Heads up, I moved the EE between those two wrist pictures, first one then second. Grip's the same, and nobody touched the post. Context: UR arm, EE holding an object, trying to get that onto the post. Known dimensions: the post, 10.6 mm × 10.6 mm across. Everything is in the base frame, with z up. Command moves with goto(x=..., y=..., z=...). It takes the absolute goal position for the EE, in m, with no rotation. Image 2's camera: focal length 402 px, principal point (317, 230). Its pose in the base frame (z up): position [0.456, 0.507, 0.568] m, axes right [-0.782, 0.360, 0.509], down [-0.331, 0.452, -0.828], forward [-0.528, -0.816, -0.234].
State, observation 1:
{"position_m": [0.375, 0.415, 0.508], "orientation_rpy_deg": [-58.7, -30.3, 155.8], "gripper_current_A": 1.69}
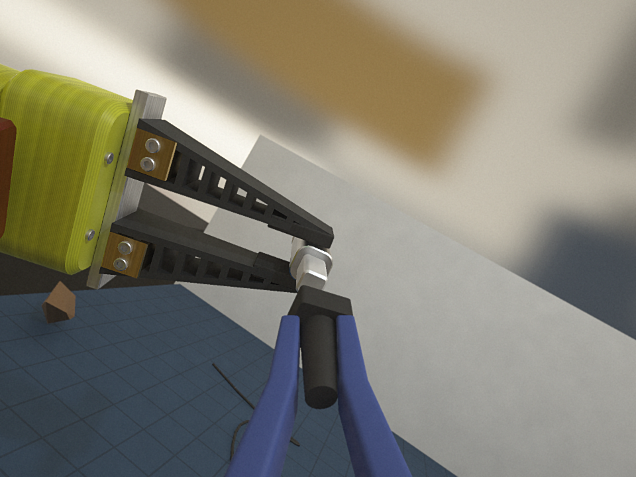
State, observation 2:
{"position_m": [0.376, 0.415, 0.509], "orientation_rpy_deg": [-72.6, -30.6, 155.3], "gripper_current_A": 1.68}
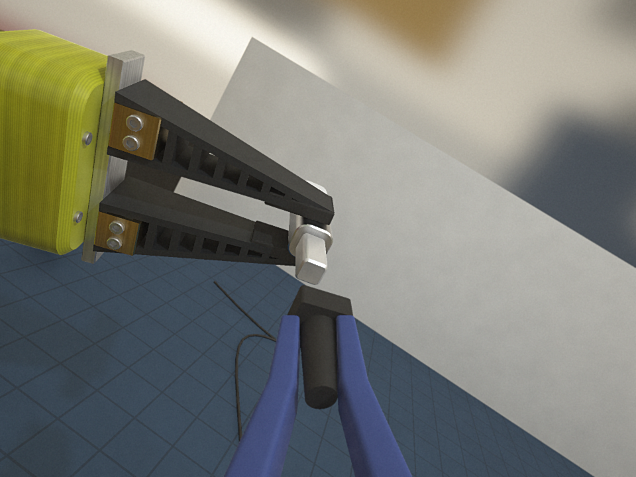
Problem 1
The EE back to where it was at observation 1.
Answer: goto(x=0.375, y=0.415, z=0.508)
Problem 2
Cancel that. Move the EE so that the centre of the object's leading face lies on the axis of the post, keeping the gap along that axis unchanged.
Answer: goto(x=0.377, y=0.415, z=0.508)
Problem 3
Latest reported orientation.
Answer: [-72.6, -30.6, 155.3]
